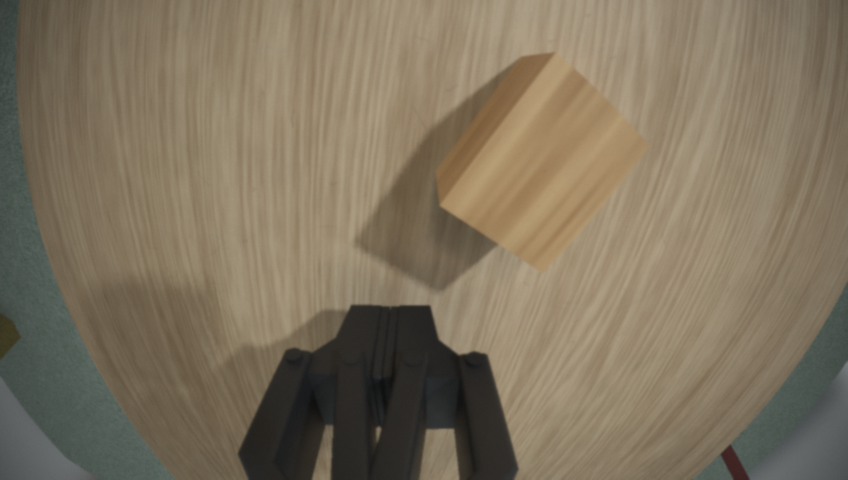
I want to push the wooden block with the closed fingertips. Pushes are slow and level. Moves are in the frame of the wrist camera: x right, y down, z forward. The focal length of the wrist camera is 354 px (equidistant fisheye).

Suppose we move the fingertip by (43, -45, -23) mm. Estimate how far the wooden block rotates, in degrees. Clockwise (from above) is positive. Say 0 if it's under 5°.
-34
